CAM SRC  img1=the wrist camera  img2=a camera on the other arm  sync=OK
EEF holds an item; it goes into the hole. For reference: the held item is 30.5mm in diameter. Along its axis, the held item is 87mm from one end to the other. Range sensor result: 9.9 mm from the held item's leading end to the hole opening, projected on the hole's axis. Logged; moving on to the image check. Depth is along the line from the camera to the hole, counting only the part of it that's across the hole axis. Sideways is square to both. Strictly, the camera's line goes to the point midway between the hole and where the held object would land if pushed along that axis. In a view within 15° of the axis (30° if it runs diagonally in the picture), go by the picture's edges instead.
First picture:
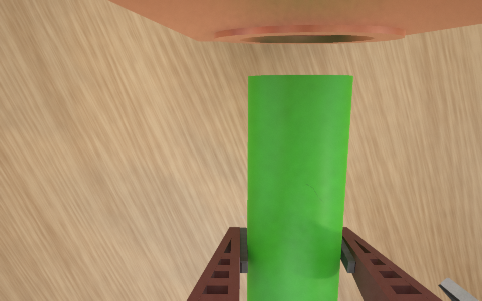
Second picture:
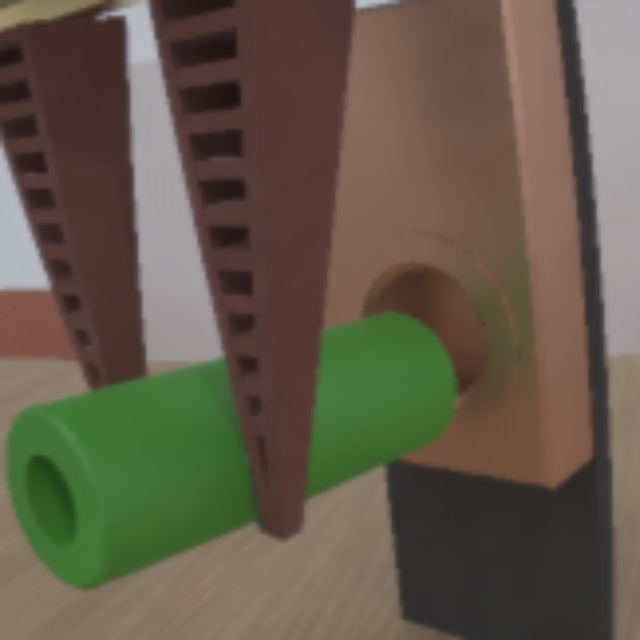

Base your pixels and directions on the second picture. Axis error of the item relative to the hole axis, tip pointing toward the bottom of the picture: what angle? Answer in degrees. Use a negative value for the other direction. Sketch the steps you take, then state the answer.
Tip at (398,381)
50 mm back along its center line: (224,443)
If it were straight, that would be at (227,462)
The difference has a component of 18.2 px toward the top of the picture
At about 5.52 px/mm, that's 18.2 / 5.52 = 3.3 mm
Its back end leans asin(3.3 / 50) = 4° that way, so its tip points toward the bottom of the picture
Final answer: 4

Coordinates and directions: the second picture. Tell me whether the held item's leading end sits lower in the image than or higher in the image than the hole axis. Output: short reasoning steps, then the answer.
Tip at (398,381), hole at (421,338)
Gap along the axis ≈ 9.9 mm
Pushed straight in, it lands at (425,368)
Its miss has a component of 28.5 px toward the bottom of the picture
Scale that way ≈ 4.45 px/mm
Offset = 28.5 / 4.45 = 6.4 mm
Final answer: Lower
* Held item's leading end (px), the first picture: (298,76)
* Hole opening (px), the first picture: (304,39)
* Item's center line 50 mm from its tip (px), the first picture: (293,232)
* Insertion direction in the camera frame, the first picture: [0.00, -0.96, -0.27]
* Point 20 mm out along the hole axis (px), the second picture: (364,364)
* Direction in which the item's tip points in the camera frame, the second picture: [0.67, -0.10, 0.74]
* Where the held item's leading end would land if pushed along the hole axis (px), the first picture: (300,41)

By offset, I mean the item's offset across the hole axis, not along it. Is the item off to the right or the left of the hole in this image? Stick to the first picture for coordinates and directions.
The left

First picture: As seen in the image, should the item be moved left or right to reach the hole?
Right
